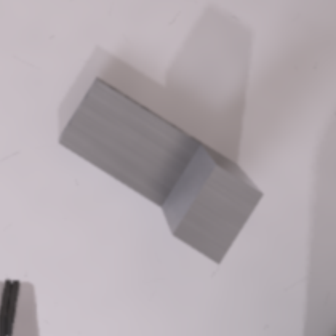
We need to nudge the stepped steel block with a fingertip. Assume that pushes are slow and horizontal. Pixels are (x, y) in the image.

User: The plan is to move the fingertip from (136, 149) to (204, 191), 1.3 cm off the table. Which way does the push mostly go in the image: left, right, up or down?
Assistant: right

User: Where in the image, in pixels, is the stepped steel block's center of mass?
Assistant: (176, 175)

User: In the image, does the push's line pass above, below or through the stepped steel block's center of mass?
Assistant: Through it

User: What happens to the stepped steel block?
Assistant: It slides along with almost no turn.
